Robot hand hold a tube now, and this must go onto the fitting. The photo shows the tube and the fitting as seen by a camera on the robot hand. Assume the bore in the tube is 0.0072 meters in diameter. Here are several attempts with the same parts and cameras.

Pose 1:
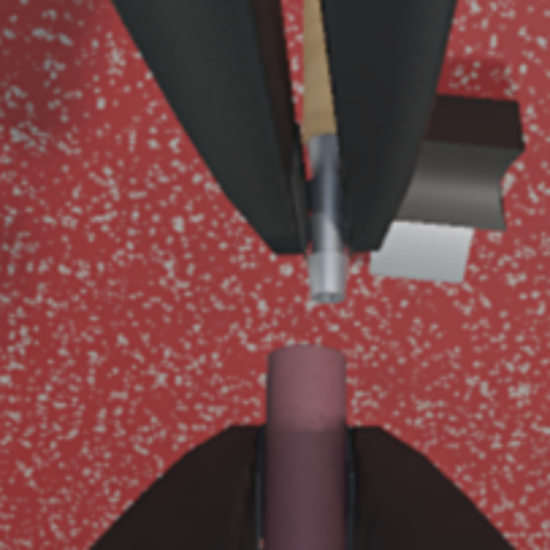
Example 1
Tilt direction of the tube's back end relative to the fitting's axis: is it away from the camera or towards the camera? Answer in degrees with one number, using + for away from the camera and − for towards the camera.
0
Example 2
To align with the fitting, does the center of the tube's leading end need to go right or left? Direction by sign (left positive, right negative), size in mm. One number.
-3
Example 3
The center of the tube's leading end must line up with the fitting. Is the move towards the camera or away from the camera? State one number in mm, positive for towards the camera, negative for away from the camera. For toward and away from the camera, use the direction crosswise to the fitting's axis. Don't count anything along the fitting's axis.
-2

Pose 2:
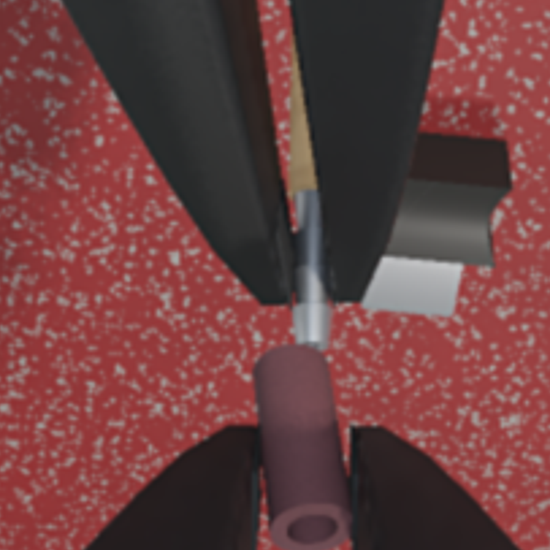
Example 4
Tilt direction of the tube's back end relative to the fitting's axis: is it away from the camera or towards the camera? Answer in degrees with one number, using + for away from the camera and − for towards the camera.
-24
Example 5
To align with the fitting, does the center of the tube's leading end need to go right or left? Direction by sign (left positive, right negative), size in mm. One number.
-3
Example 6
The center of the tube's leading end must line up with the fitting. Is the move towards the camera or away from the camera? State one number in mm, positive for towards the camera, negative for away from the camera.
-4

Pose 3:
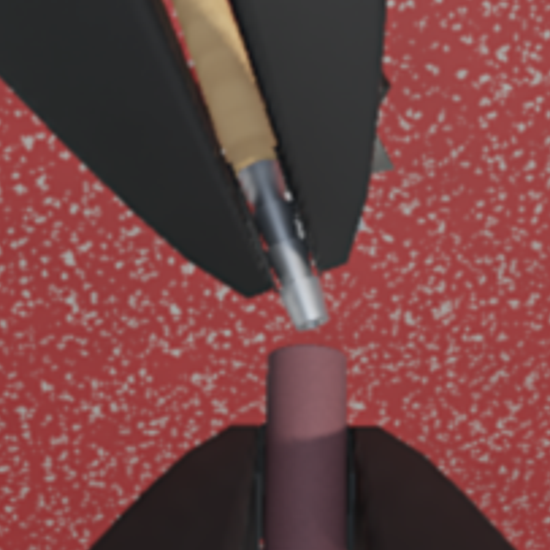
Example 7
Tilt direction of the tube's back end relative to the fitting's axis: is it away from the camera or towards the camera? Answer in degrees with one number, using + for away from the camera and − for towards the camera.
-6
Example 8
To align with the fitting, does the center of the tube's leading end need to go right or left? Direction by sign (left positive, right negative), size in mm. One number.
-2

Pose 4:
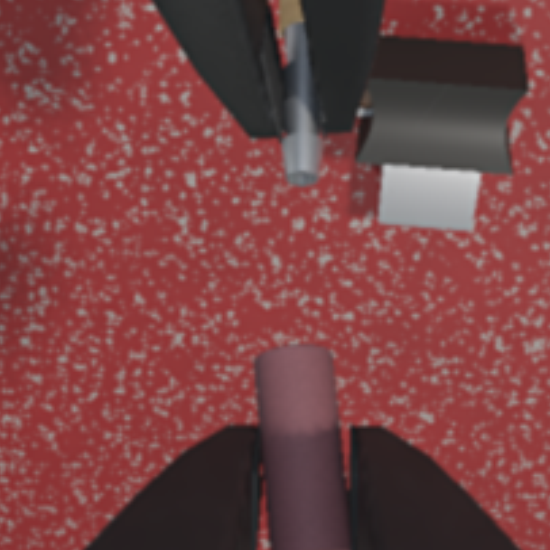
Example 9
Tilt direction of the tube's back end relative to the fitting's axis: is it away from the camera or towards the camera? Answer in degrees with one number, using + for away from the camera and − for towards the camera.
0
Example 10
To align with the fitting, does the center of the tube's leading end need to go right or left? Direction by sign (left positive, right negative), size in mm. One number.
-1
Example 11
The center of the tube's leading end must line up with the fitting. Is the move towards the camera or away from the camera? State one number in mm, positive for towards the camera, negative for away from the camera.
+1

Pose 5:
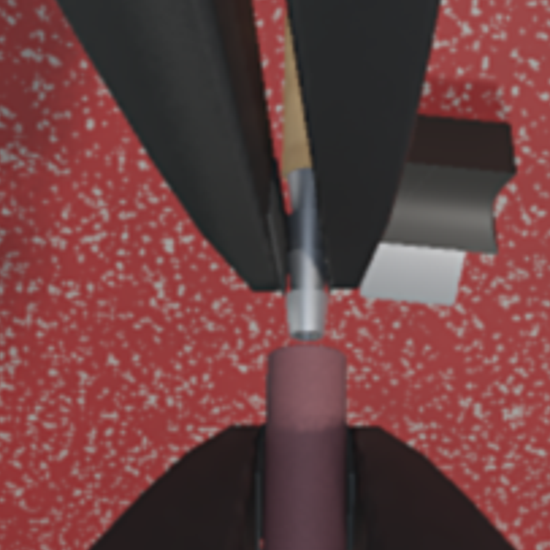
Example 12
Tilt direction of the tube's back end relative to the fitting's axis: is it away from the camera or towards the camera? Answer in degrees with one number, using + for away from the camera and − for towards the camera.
0
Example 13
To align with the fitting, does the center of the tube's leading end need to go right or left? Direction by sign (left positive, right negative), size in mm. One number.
0
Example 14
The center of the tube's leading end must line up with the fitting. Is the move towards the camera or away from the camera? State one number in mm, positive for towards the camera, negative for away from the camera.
0

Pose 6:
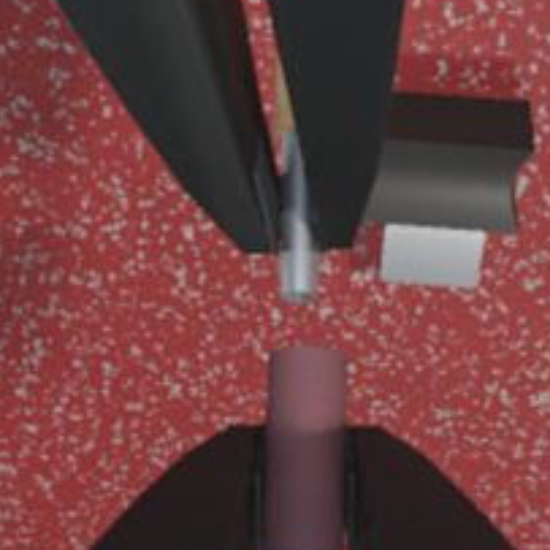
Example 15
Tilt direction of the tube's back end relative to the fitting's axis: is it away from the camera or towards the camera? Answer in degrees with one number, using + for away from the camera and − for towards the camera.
+1
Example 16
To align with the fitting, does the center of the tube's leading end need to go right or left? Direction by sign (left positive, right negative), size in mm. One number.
+2
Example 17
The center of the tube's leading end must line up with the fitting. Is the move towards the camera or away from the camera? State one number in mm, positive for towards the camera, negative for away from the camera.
+4
